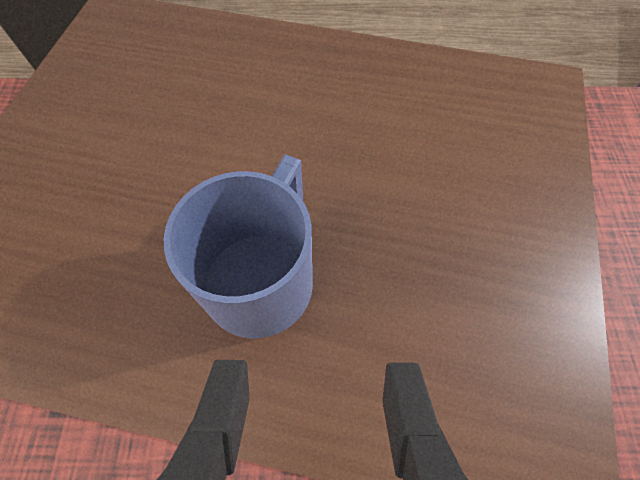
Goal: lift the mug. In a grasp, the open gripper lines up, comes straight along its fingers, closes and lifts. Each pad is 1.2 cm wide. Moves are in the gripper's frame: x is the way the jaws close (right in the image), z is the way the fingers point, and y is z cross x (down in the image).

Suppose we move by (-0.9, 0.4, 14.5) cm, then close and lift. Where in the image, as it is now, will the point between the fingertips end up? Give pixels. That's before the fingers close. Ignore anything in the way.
(304, 212)

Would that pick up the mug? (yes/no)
yes
